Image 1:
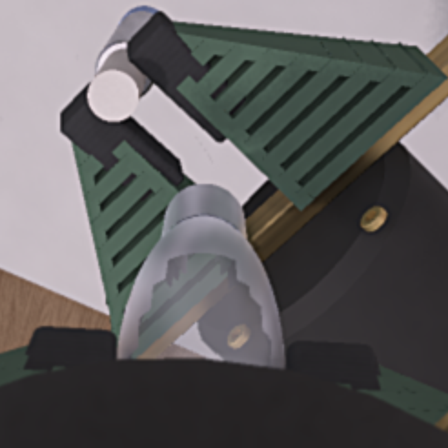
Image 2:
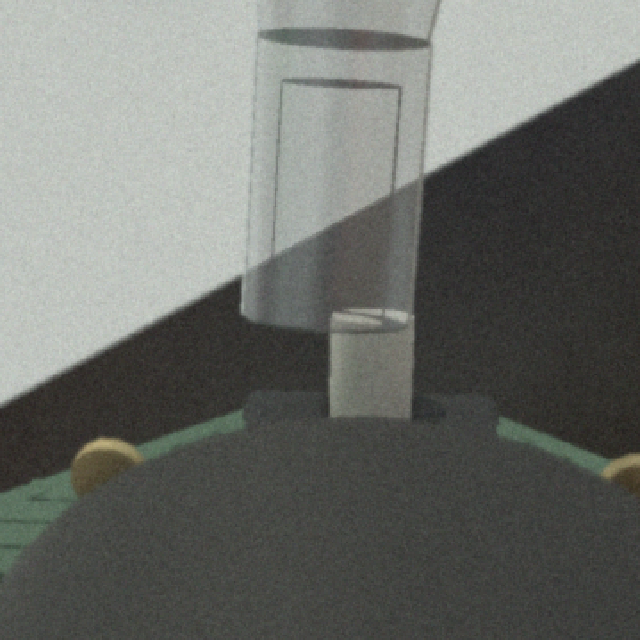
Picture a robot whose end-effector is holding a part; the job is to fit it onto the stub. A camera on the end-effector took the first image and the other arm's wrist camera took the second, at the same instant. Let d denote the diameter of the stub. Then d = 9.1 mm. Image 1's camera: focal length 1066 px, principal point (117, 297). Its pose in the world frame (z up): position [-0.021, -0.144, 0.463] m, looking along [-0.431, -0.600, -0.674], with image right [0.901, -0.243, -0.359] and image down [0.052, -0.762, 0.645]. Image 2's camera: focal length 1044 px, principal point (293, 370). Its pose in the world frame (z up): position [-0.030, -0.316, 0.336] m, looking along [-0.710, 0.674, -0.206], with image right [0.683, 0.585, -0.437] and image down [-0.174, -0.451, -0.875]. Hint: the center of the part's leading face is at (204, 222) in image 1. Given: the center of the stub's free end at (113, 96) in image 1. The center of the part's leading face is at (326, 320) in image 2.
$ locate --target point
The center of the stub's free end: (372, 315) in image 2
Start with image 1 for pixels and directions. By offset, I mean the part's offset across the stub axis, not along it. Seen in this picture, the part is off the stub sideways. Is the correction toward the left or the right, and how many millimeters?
Toward the left, 16.9 mm
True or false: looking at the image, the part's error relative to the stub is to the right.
True
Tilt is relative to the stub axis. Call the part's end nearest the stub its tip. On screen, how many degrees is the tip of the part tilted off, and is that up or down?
3°, down
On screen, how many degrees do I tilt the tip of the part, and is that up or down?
3°, up
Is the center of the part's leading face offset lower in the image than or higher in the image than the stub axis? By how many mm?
21.6 mm lower
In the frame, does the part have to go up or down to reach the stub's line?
It has to go up in the frame.
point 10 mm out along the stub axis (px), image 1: (107, 107)
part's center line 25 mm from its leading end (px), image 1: (203, 262)
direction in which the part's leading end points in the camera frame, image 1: [0.08, -0.32, 0.94]
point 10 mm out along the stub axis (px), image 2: (374, 224)
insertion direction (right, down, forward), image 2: [-0.01, 0.97, 0.22]
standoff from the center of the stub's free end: 4.3 mm
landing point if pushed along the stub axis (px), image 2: (325, 369)
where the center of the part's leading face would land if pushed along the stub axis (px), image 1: (204, 215)
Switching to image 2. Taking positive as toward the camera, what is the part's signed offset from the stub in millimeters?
+27.0 mm
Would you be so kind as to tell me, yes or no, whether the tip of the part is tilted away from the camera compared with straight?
No
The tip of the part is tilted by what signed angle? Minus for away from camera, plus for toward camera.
+2°
